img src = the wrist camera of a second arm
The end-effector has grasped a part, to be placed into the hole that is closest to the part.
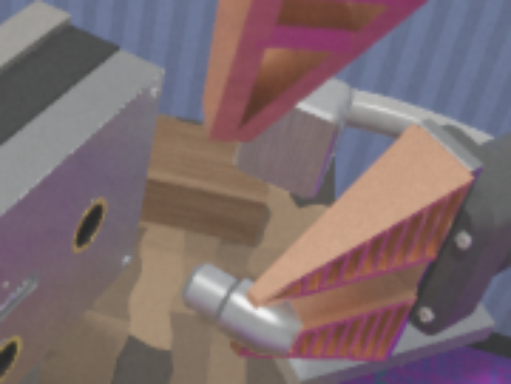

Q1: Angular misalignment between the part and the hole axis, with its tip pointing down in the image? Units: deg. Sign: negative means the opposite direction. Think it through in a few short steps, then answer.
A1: Tip at (190, 281)
30 mm back along its center line: (281, 332)
If it were straight, that would be at (281, 332)
The difference has a component of 0.1 px down in the image
At about 3.62 px/mm, that's 0.1 / 3.62 = 0.0 mm
Its rear end leans asin(0.0 / 30) = 0° that way
Final answer: 0
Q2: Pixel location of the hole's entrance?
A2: (89, 225)
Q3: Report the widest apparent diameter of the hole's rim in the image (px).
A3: 49
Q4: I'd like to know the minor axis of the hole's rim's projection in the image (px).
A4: 17
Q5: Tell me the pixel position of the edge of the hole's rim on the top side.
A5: (101, 204)
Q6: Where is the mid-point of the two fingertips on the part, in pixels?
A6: (243, 324)
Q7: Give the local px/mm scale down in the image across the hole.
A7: 3.4
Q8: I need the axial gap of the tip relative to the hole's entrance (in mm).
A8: 34.9
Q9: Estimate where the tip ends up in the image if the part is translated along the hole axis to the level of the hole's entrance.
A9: (89, 225)
